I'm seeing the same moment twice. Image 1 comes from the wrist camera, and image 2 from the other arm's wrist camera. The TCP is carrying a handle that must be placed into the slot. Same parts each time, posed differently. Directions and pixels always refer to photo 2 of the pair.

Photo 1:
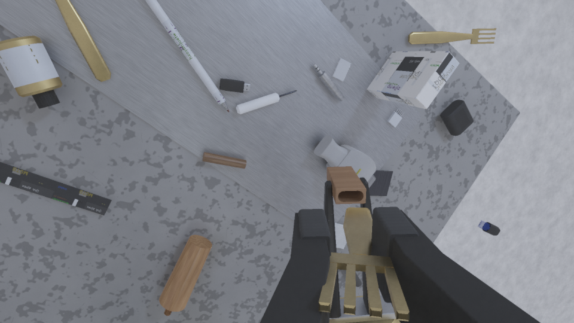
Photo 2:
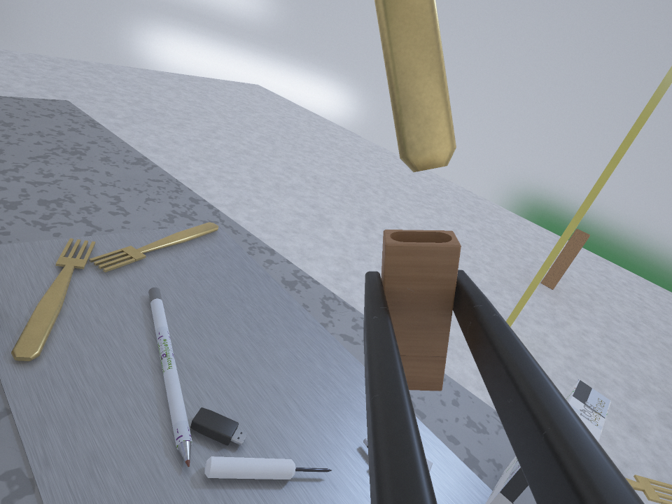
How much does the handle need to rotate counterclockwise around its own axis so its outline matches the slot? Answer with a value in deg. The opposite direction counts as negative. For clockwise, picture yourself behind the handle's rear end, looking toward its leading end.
1
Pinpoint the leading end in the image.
[430, 169]
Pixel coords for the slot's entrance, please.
[420, 236]
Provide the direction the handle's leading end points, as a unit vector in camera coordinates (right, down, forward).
[0.18, 0.97, 0.15]

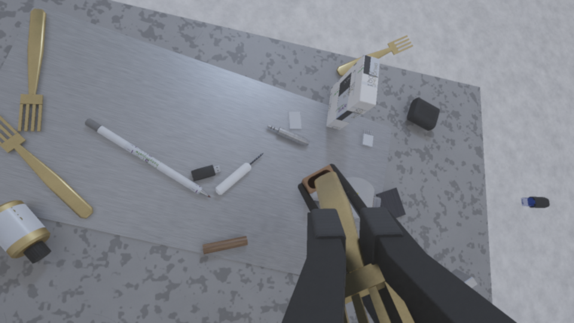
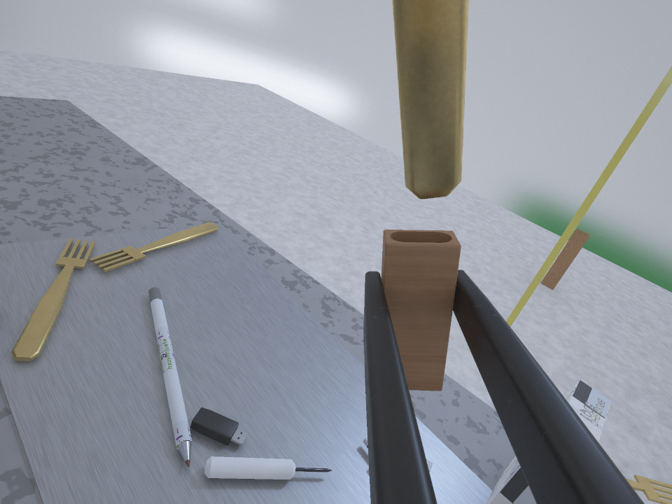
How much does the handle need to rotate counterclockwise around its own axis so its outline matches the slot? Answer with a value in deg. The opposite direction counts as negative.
1
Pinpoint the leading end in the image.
[433, 194]
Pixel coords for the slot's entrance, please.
[420, 236]
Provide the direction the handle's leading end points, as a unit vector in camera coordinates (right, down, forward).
[0.17, 0.71, 0.69]

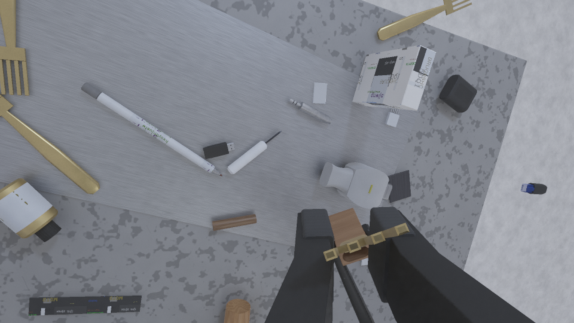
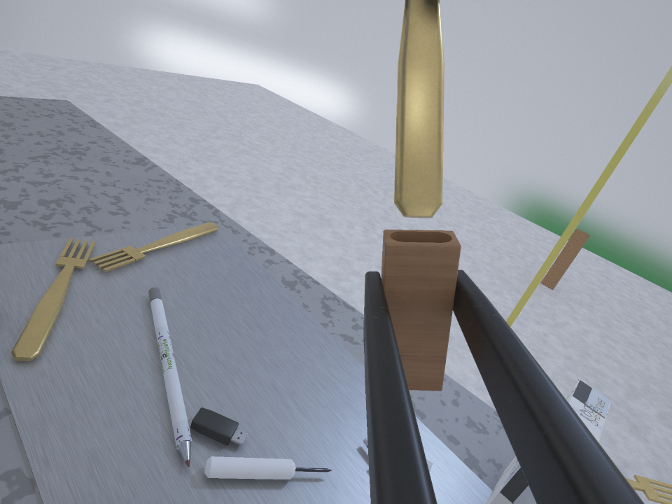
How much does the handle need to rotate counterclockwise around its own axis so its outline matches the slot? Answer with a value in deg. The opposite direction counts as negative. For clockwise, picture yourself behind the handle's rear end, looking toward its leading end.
-1
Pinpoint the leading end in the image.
[417, 216]
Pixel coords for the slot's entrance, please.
[420, 236]
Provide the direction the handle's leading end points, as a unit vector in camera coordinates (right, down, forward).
[-0.04, 0.99, -0.13]

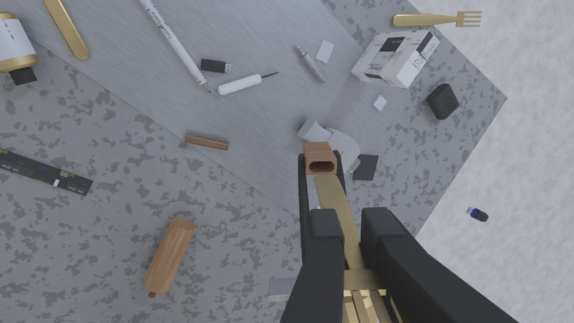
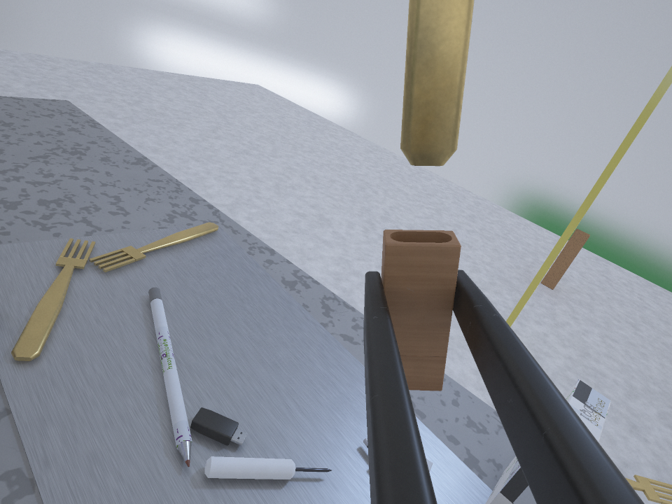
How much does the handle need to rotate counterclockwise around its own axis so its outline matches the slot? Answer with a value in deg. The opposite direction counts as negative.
0
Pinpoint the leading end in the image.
[427, 164]
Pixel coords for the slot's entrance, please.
[420, 236]
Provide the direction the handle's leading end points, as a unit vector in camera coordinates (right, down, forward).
[0.00, 0.91, 0.42]

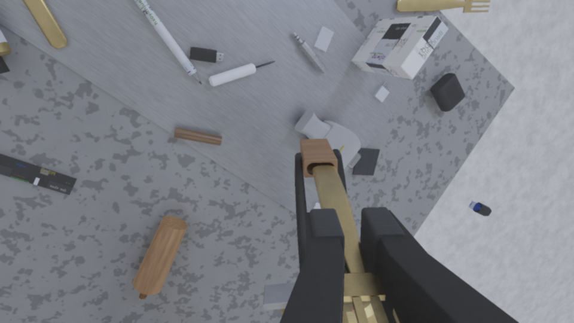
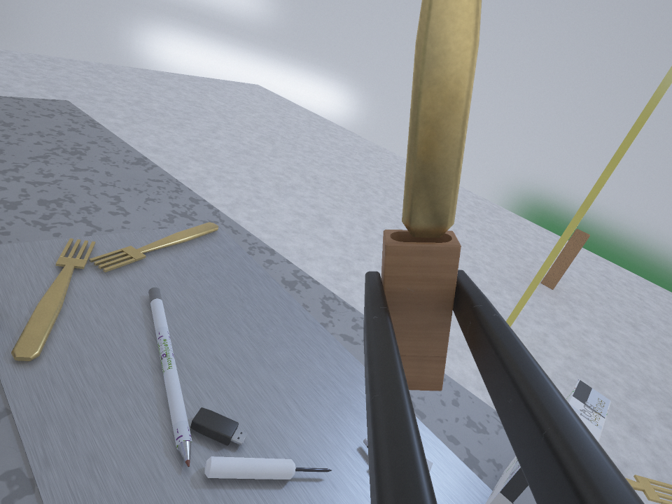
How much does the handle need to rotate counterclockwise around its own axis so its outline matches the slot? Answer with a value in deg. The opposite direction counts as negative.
0
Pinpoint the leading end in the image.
[426, 235]
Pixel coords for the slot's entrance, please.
[420, 236]
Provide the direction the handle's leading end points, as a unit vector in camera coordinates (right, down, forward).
[0.00, 0.89, 0.45]
